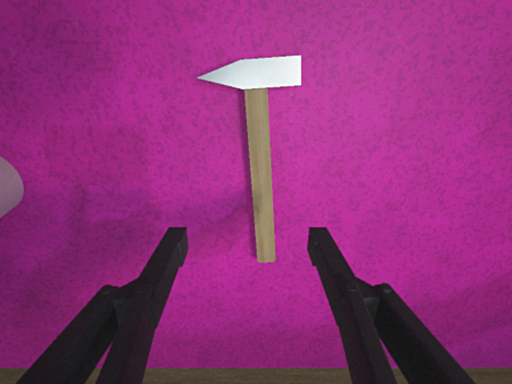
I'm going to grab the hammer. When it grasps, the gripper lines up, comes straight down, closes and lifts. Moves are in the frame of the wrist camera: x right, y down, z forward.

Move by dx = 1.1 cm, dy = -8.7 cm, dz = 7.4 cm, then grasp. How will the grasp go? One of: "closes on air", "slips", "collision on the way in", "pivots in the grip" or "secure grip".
secure grip

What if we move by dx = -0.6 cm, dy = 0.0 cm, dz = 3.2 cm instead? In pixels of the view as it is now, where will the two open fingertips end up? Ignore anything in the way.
[190, 231] and [292, 231]

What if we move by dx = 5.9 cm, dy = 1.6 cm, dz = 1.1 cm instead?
[280, 259] and [392, 259]

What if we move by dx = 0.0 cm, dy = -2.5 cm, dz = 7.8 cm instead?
[208, 196] and [291, 196]

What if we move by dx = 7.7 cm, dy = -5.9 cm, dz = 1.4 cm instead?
[306, 147] and [416, 148]

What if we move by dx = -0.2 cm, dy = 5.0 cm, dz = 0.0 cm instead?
[185, 318] and [305, 317]

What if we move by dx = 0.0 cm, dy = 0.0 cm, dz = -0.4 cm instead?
[186, 239] and [309, 239]
